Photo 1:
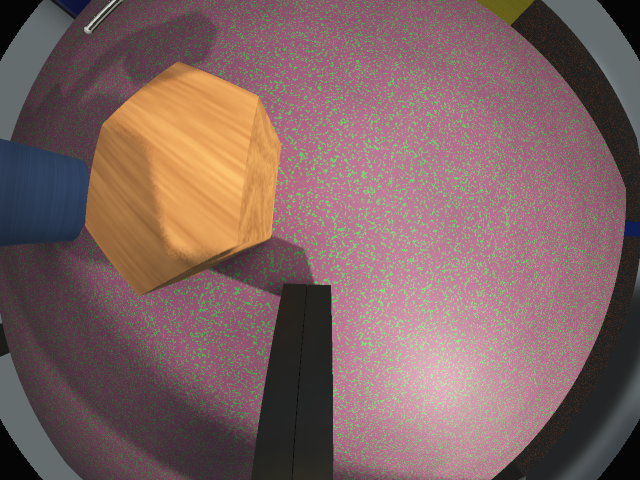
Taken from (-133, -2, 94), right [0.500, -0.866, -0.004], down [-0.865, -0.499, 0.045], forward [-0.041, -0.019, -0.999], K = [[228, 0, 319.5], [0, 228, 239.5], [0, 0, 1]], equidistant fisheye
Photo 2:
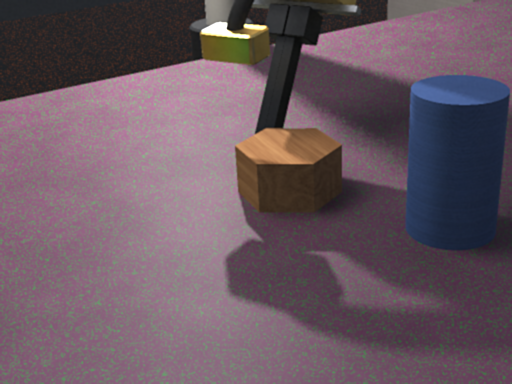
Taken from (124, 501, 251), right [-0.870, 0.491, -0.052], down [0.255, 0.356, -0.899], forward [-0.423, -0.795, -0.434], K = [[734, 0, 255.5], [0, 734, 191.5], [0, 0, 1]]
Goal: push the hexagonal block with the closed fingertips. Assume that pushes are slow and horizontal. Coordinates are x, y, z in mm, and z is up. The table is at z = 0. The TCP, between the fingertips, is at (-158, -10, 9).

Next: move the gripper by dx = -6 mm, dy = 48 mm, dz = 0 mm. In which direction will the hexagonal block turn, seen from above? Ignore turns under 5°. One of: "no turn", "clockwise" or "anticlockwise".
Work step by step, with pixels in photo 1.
The push goes from (307, 297) to (200, 249).
In photo 1, it goes mostly left.
The center of mass is at (178, 178). Projected to the push's height, it's at (192, 183).
The push's line passes below the center of mass.
Pushing left, below the center of mass, turns it clockwise.
Answer: clockwise

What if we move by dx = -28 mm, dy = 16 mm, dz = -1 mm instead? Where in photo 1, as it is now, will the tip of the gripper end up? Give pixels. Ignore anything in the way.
(243, 331)
